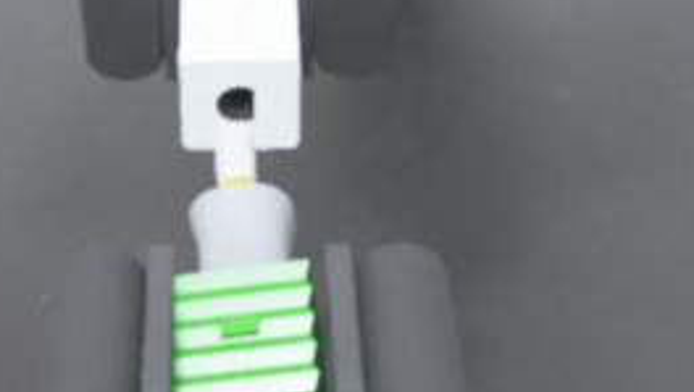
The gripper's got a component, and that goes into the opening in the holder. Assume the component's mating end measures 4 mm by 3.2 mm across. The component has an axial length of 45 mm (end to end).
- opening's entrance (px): (240, 104)
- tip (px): (238, 136)
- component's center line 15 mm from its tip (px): (245, 269)
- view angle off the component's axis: 48 deg
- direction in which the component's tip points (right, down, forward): [-0.04, -0.73, 0.69]
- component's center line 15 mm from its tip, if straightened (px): (240, 257)
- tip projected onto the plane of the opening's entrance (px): (237, 80)
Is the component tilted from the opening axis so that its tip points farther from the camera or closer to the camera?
closer
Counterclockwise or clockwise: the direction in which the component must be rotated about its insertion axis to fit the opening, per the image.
clockwise
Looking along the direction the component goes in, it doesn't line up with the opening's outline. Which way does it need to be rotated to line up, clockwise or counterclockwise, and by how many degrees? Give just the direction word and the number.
clockwise 8
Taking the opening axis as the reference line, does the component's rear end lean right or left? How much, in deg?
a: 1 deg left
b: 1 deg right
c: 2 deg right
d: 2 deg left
c
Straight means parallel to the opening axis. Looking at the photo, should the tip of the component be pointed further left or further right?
It should be pointed further right.
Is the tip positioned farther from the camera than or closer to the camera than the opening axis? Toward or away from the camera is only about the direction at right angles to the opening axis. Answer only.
closer
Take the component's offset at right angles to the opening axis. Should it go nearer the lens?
No
